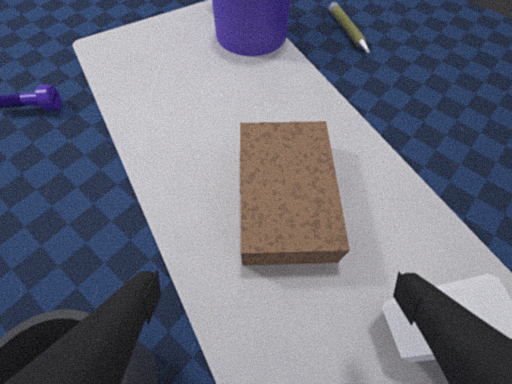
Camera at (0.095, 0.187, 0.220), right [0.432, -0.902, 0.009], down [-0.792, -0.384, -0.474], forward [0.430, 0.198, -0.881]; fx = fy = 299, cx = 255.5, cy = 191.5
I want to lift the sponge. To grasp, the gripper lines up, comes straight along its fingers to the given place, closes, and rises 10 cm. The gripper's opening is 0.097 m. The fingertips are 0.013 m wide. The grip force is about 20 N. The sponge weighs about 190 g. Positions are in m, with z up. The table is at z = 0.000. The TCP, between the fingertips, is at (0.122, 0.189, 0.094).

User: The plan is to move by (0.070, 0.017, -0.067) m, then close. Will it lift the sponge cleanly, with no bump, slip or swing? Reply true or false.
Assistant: true

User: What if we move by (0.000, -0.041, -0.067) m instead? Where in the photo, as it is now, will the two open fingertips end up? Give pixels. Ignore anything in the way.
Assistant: (251, 338) and (417, 338)

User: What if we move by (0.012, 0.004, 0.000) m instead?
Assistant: (168, 252) and (392, 253)

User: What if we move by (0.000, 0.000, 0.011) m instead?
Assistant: (151, 276) and (407, 277)

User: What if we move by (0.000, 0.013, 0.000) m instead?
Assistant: (134, 269) and (364, 270)

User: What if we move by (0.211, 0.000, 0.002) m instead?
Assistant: (328, 7) and (465, 9)

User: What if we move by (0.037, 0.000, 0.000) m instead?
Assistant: (205, 209) and (413, 210)

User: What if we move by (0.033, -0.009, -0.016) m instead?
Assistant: (220, 235) and (414, 236)
